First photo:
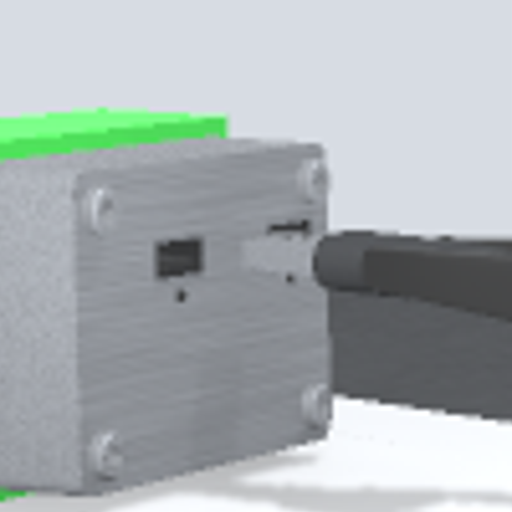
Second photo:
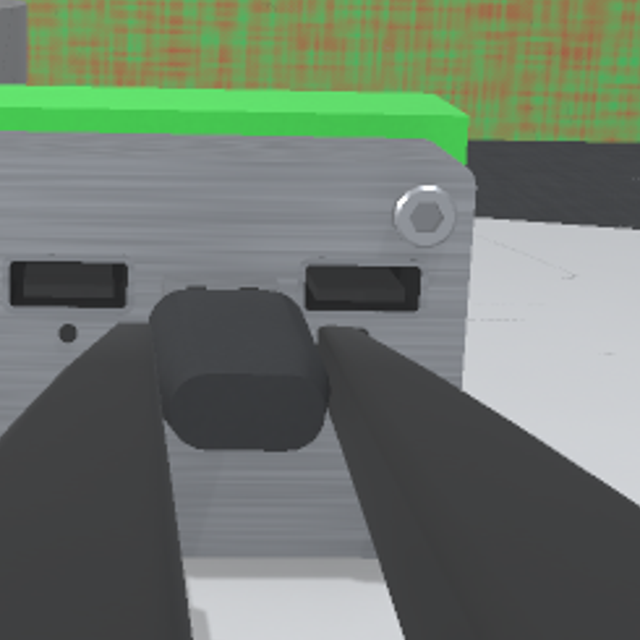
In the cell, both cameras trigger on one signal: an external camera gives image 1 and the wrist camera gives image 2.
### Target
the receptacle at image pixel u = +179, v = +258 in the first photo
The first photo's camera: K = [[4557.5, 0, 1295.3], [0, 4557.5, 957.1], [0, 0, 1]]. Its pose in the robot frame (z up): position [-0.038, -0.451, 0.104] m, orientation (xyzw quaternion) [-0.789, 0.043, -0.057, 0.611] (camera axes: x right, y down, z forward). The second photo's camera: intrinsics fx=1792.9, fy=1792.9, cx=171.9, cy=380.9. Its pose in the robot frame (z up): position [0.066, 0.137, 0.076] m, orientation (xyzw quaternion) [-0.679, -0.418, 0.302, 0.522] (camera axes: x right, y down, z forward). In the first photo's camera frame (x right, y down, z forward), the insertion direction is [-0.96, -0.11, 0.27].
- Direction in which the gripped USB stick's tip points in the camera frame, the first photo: [-0.95, -0.14, 0.27]
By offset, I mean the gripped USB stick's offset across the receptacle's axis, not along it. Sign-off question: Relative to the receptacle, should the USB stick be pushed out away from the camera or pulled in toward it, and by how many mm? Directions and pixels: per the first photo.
In toward the camera, 15.5 mm
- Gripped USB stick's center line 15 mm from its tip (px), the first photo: [356, 261]
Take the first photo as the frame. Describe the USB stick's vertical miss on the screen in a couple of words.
Too far up
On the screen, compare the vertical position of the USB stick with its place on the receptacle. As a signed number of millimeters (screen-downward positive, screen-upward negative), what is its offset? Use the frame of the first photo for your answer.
-2.0 mm
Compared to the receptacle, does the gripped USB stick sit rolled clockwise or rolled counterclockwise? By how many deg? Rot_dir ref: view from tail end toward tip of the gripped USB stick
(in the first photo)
0°
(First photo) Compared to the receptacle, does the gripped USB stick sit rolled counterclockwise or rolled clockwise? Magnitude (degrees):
0°
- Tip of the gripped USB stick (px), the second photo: [218, 295]
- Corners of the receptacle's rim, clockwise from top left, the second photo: [9, 260], [127, 262], [126, 308], [9, 306]
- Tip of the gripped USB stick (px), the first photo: [263, 250]
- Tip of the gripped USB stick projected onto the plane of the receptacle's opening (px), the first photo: [234, 248]
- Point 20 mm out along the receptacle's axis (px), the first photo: [305, 267]
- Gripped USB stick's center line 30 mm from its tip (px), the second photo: [240, 384]
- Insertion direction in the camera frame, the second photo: [-0.05, -0.27, 0.96]
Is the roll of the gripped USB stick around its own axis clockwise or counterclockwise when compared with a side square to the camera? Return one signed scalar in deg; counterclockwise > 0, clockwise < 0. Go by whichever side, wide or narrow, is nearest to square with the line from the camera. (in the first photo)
8
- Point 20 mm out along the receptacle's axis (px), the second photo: [67, 331]
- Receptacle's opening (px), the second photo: [68, 284]
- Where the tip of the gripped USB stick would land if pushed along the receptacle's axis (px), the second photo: [214, 285]
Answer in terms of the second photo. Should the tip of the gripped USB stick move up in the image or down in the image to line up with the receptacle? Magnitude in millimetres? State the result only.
Up, 0.3 mm
